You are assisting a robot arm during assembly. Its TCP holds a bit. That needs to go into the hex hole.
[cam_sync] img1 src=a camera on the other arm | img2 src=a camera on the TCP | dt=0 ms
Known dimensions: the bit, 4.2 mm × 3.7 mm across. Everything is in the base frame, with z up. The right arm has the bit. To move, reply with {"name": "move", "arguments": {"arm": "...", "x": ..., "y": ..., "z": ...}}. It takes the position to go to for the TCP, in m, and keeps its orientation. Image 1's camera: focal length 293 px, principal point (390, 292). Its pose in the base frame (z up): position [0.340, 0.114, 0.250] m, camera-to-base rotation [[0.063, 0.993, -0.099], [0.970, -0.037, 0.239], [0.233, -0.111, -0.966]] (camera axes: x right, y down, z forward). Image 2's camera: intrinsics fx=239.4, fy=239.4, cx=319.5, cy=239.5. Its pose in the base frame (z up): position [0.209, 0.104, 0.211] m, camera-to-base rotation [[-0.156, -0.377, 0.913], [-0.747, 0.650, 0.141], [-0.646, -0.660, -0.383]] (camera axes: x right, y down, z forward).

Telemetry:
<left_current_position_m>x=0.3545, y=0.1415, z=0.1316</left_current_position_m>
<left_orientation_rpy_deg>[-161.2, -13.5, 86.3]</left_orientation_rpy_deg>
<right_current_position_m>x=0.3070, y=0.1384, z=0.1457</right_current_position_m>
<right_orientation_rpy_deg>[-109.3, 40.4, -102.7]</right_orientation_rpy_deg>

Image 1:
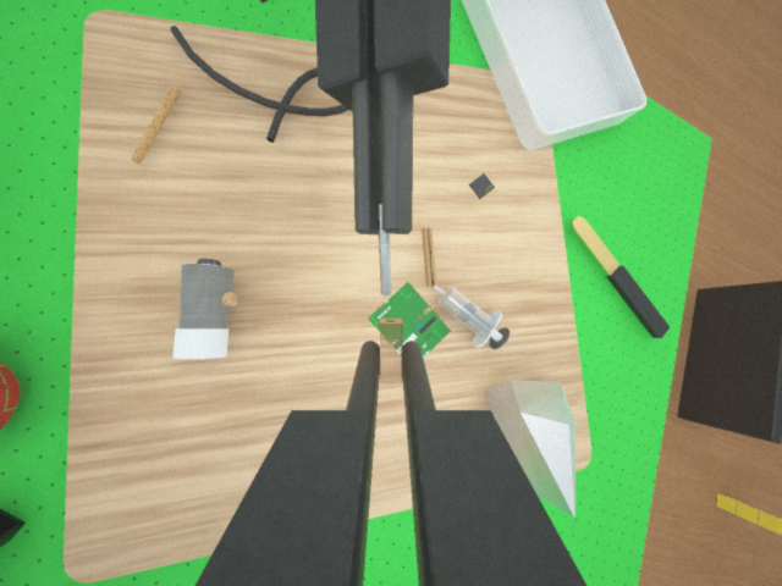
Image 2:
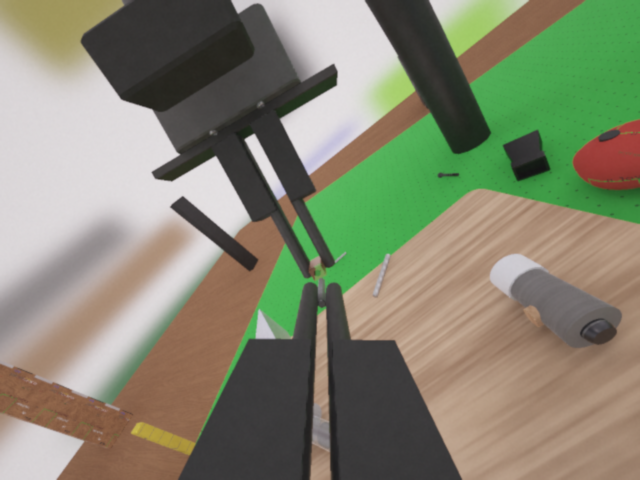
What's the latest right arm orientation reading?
[-109.3, 40.4, -102.7]
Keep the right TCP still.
{"name": "move", "arguments": {"arm": "right", "x": 0.3070, "y": 0.1384, "z": 0.1457}}
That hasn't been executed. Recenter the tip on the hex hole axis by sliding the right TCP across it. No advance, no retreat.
{"name": "move", "arguments": {"arm": "right", "x": 0.3077, "y": 0.1396, "z": 0.1483}}
